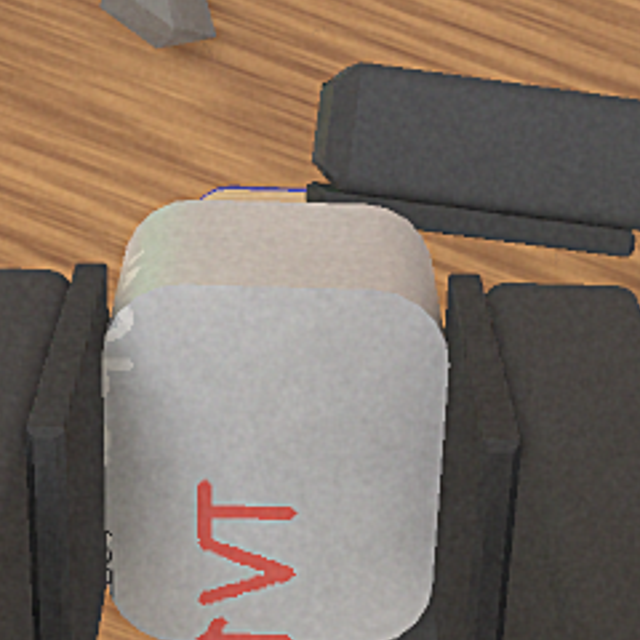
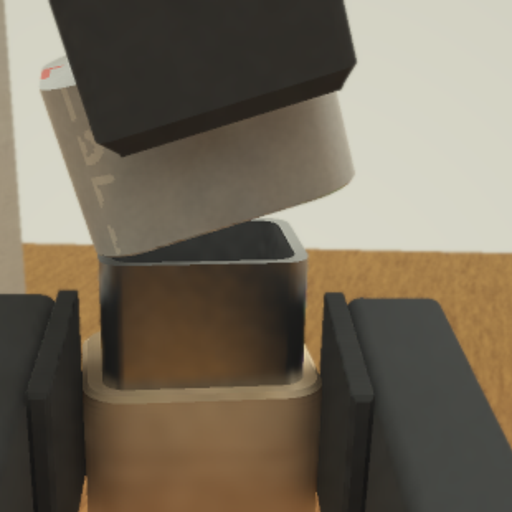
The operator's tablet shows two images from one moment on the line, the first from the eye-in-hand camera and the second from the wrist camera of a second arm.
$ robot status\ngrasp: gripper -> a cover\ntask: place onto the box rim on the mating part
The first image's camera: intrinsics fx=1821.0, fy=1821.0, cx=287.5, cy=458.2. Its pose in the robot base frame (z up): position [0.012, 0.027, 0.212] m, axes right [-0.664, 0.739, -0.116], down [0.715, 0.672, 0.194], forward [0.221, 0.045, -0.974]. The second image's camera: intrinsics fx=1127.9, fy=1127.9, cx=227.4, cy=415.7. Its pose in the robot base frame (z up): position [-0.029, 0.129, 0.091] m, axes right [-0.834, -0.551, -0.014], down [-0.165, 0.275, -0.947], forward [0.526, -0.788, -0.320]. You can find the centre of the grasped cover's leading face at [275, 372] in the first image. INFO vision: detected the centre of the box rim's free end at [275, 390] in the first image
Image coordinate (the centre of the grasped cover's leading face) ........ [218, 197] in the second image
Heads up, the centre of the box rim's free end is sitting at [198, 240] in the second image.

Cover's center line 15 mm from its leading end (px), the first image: [273, 461]
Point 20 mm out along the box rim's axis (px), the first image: [273, 433]
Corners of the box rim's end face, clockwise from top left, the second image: [96, 220], [285, 217], [312, 262], [98, 266]
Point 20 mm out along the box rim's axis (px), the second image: [199, 48]
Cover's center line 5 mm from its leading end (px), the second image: [205, 152]
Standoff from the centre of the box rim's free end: 5 mm
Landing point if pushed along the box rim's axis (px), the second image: [218, 239]
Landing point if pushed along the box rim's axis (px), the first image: [275, 364]
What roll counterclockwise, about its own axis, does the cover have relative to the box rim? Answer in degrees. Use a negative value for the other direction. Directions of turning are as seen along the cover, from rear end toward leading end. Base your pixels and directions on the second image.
0.3
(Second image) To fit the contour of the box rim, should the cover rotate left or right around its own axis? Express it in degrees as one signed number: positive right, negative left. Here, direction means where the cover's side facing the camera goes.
-0.3
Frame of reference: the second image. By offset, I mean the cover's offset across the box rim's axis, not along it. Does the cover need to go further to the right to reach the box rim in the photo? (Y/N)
N
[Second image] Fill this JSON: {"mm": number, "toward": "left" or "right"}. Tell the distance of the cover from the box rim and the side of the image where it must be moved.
{"mm": 2, "toward": "left"}
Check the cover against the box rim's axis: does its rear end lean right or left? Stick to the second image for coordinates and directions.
Left
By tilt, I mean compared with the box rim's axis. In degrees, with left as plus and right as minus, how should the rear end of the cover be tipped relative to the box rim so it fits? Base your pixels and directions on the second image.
-16.3°
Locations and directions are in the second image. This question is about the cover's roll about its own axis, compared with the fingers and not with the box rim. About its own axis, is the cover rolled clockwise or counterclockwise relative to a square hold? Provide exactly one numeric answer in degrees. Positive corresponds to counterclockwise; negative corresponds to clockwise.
0.0
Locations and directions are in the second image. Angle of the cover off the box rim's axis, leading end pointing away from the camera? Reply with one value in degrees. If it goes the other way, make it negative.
2.0
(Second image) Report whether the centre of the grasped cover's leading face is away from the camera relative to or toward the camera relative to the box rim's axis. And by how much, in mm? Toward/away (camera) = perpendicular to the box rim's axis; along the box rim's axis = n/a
0 mm
